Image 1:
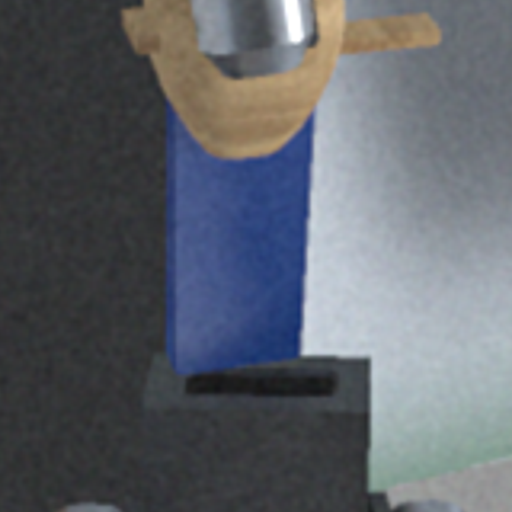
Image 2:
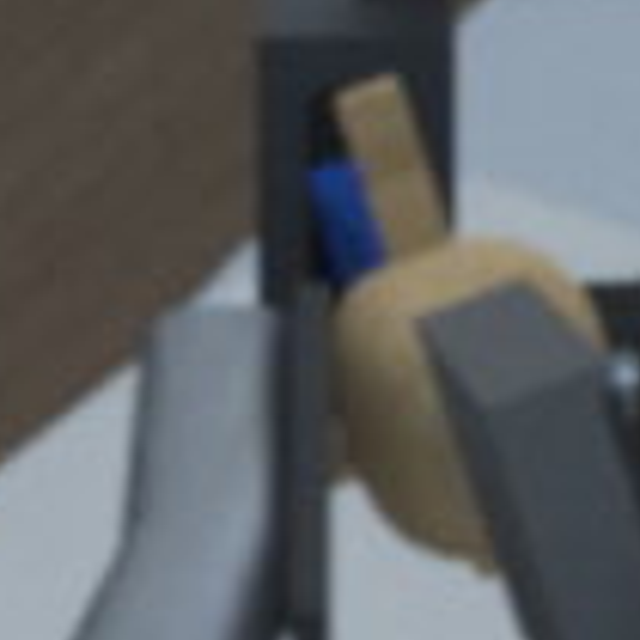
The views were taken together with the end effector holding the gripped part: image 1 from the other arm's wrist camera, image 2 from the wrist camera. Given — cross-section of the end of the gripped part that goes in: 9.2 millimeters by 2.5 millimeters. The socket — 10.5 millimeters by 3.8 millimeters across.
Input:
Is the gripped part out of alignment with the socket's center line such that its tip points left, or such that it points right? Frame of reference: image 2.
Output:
Left

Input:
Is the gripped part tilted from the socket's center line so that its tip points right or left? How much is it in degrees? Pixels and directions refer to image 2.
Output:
Left, 10 degrees

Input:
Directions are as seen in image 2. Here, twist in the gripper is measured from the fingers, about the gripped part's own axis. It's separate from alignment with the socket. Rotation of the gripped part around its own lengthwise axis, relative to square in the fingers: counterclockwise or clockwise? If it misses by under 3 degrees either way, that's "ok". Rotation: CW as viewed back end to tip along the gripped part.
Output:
Counterclockwise

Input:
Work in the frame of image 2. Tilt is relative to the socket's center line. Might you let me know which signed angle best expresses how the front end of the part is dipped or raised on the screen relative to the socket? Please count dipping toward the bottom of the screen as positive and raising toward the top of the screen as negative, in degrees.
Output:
+2°

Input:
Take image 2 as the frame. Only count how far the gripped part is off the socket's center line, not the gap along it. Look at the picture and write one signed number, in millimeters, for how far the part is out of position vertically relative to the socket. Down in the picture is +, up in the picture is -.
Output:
+1.8 mm

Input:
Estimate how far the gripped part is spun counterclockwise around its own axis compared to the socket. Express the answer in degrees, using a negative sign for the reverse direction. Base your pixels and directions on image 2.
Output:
18

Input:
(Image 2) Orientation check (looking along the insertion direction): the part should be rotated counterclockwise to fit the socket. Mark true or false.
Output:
False

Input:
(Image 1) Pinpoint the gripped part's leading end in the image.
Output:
[233, 357]

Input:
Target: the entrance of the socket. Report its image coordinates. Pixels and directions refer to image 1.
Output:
[259, 381]

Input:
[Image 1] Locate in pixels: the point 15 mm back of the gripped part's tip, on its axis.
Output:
[239, 164]

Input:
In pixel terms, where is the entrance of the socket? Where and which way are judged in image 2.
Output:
[356, 208]

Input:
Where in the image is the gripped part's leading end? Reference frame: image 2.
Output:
[362, 257]

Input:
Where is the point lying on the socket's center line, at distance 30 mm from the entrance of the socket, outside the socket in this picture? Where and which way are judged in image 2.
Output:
[360, 403]

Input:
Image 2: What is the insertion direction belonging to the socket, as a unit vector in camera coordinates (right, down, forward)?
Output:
[-0.04, -0.31, 0.95]

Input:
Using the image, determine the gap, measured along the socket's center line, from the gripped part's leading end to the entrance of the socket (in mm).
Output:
2.0 mm

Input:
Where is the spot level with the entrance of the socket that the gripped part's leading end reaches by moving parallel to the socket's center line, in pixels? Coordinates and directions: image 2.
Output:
[362, 246]

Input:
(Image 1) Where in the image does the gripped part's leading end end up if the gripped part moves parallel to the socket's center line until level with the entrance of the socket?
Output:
[233, 383]
